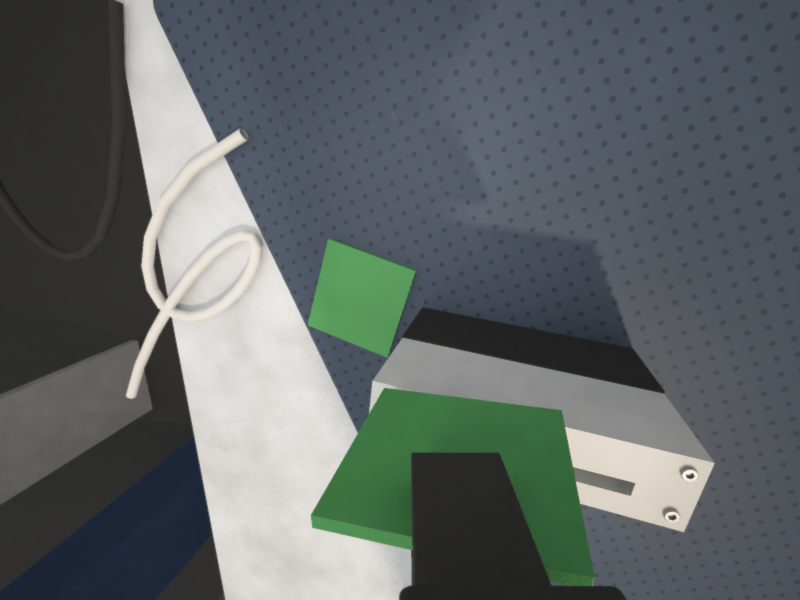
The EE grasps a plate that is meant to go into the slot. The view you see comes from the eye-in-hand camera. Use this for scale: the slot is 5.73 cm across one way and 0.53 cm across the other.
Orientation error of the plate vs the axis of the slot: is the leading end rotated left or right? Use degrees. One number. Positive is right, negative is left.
0

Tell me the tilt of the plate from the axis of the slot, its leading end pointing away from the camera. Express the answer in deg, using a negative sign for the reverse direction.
-2

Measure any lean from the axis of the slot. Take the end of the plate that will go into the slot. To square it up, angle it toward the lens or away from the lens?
Away from the lens

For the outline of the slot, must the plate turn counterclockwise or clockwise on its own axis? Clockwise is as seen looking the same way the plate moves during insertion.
Clockwise

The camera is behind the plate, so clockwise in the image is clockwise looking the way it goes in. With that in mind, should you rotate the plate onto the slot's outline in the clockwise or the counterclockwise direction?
Rotate it in the clockwise direction.

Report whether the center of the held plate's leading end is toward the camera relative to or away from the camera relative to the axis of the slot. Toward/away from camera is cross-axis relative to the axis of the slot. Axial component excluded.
Toward
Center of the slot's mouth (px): x=541, y=465
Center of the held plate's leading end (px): x=468, y=402
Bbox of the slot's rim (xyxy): [456, 437, 635, 496]
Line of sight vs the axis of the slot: 37°
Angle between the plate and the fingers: 15°
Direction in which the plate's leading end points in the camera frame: [0.25, -0.32, 0.91]
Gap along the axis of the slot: 7.4 mm
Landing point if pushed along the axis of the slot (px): x=470, y=391
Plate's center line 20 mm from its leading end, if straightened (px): x=460, y=440
